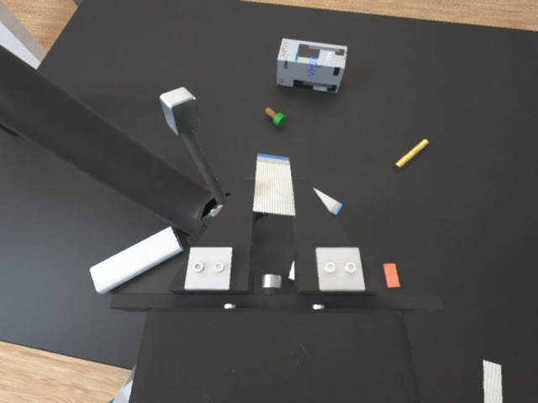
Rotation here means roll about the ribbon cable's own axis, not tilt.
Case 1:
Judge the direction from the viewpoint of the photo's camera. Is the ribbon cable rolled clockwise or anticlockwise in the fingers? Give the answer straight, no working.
Clockwise
